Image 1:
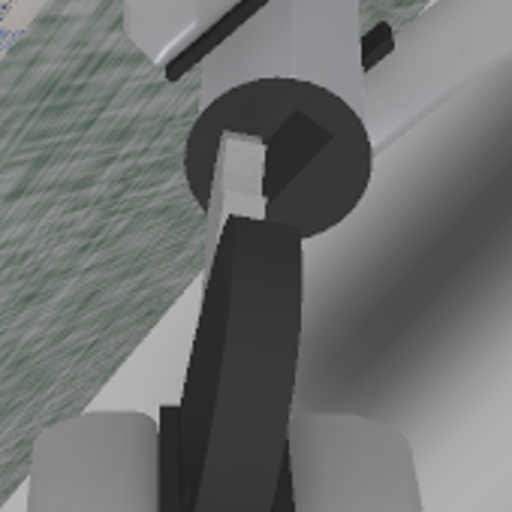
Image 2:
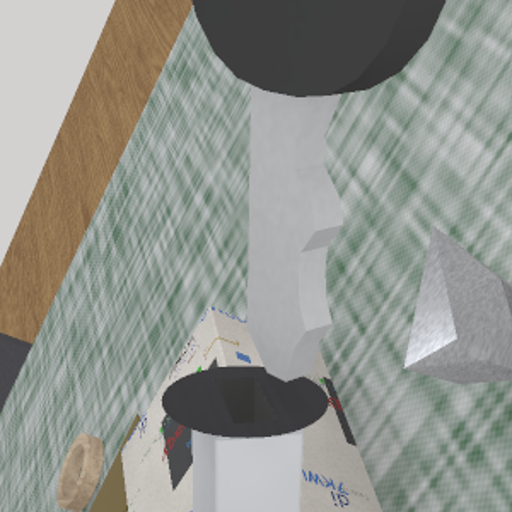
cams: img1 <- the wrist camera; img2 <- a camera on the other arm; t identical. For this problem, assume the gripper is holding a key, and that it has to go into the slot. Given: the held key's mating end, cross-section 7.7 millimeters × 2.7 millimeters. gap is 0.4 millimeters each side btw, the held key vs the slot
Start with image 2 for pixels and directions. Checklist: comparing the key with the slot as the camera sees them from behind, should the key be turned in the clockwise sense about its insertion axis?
Yes
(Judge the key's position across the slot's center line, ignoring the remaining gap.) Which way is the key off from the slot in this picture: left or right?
right
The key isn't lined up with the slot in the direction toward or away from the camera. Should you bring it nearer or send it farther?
Nearer
